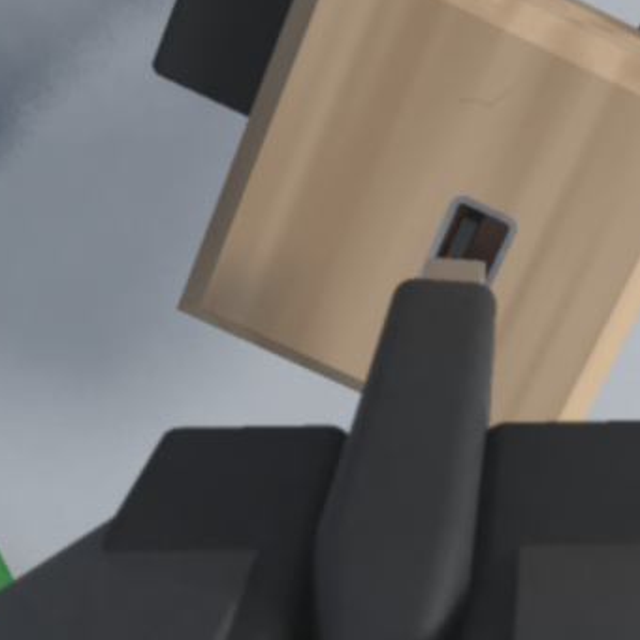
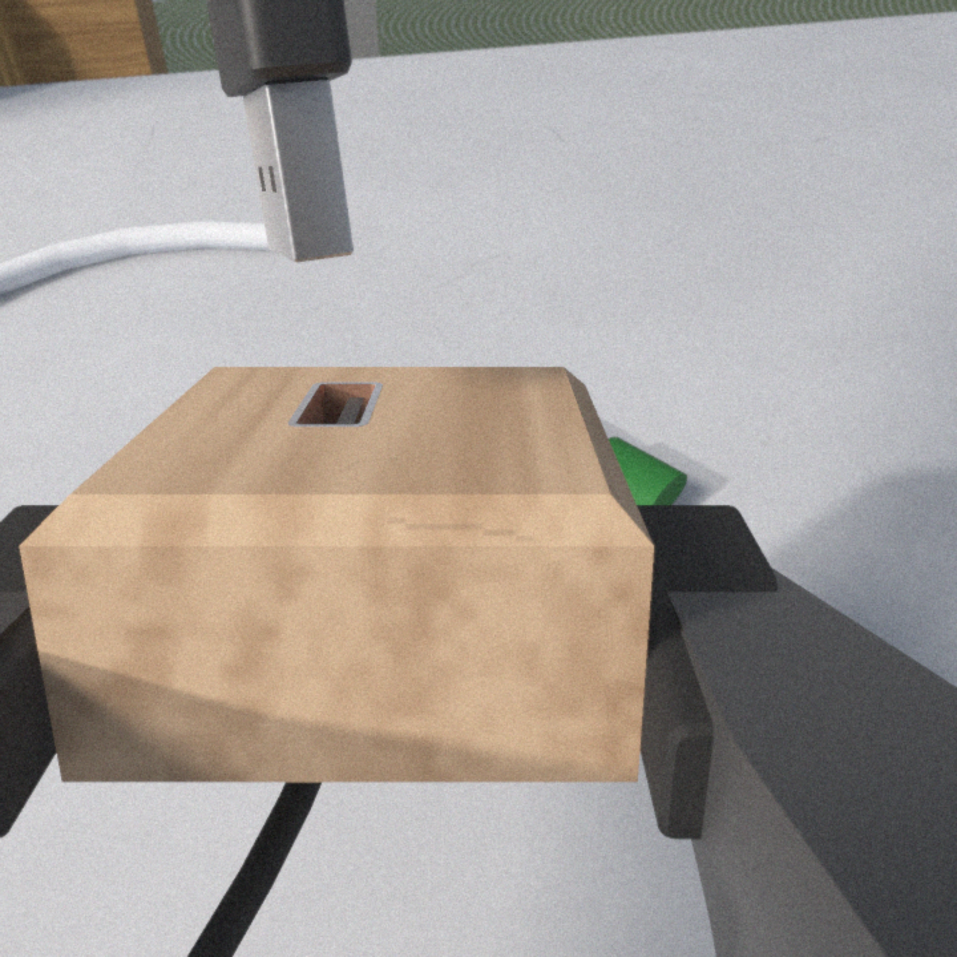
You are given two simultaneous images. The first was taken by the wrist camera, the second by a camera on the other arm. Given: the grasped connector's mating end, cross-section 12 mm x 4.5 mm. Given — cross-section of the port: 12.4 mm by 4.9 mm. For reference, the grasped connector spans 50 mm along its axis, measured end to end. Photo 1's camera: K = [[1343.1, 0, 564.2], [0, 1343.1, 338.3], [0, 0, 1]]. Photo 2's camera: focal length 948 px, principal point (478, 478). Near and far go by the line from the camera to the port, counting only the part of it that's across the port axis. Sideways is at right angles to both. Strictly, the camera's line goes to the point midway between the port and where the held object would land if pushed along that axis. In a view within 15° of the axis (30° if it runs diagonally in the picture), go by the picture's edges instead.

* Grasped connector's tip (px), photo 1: (452, 331)
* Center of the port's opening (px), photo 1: (457, 275)
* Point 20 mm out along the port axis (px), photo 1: (414, 357)
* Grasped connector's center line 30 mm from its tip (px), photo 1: (416, 527)
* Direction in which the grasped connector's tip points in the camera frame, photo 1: [-0.01, -0.38, 0.92]
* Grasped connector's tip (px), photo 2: (309, 252)
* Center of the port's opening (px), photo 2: (338, 403)
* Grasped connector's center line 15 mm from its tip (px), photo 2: (276, 40)
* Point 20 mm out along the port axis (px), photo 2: (324, 142)
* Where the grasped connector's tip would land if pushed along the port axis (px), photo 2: (317, 402)
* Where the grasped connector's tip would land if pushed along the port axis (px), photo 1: (474, 284)
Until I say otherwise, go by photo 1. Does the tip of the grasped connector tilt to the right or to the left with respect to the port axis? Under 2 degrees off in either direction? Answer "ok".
Left
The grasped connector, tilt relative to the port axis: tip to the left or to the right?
Left
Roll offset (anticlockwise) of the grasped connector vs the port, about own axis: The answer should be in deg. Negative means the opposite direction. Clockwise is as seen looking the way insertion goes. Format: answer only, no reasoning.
20
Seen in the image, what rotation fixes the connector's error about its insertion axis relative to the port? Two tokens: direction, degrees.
clockwise 20
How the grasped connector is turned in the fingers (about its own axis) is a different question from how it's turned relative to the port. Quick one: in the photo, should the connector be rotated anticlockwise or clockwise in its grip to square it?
It should be rotated anticlockwise in its grip.
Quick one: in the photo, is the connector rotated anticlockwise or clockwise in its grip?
It's rotated clockwise in its grip.
